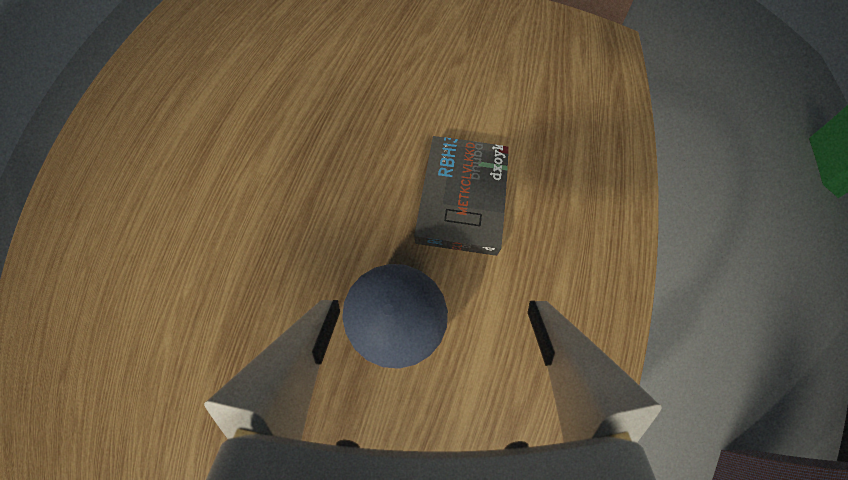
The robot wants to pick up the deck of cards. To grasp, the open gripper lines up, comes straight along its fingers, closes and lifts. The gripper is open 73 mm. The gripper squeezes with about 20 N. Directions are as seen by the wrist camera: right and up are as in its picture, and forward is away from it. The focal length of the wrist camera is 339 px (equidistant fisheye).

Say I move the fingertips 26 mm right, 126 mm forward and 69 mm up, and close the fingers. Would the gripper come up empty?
No

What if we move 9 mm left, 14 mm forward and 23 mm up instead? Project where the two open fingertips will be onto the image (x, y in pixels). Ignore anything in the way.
(326, 245) and (498, 246)

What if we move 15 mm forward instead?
(348, 298) and (517, 299)

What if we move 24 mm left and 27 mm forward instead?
(304, 293) and (458, 296)

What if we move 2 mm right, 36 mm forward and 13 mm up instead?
(360, 264) and (509, 265)

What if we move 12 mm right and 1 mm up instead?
(370, 303) and (557, 302)

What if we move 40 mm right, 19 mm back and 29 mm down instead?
(445, 398) and (632, 381)

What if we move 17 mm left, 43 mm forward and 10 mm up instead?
(326, 269) and (470, 271)

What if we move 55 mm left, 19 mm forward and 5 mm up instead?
(241, 283) and (389, 288)
